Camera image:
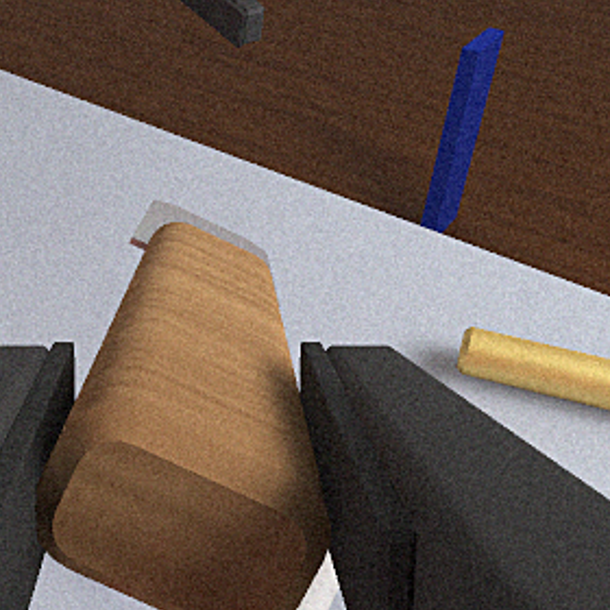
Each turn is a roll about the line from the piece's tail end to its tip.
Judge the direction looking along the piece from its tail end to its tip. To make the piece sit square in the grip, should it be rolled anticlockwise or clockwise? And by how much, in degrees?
anticlockwise, 25°
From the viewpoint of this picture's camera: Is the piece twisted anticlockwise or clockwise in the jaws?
clockwise
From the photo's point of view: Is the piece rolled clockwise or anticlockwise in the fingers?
clockwise
